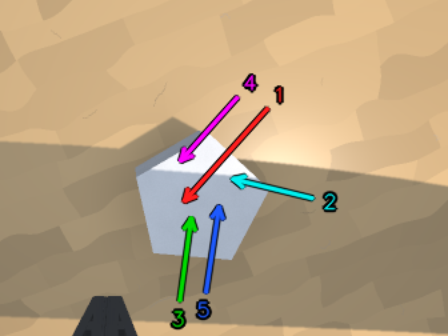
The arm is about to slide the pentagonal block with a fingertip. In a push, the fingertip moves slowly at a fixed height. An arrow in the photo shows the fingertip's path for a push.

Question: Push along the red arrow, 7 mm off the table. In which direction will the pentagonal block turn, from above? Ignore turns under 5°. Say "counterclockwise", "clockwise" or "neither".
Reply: neither
